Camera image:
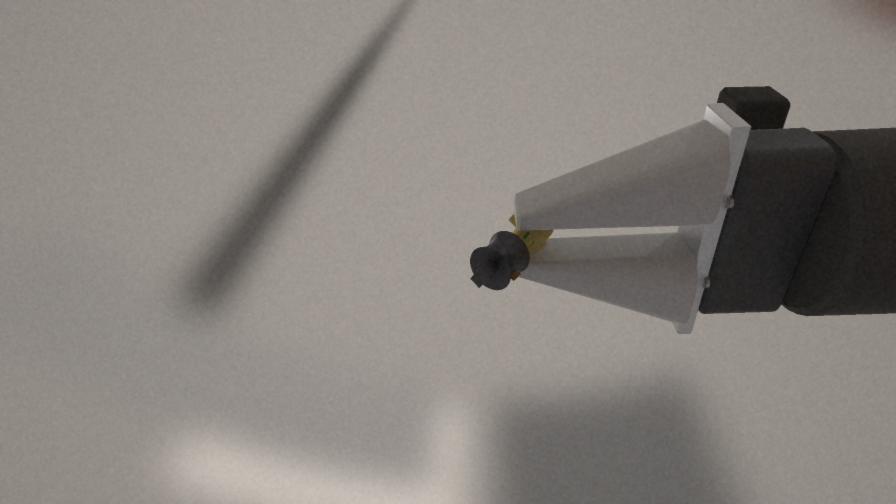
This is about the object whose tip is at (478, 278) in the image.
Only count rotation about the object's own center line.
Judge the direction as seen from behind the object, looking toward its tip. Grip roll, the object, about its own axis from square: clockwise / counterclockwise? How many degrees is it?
counterclockwise, 31.9 degrees
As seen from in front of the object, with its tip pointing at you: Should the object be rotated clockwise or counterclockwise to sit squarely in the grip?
counterclockwise
